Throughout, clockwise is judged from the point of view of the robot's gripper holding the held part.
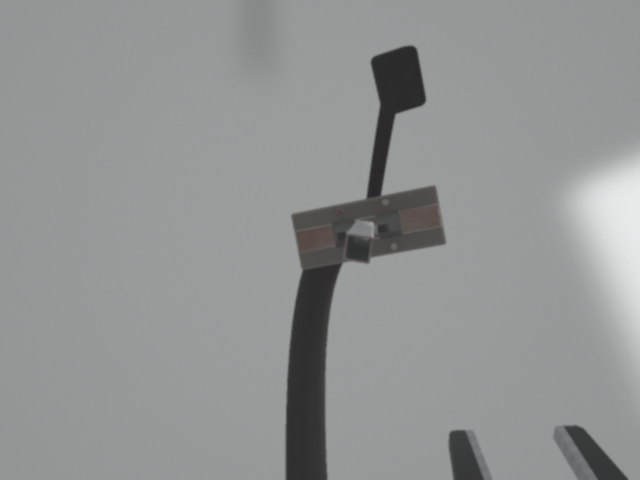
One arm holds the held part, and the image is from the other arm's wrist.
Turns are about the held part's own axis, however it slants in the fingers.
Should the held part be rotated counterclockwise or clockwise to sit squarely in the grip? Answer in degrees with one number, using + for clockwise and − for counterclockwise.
19.5
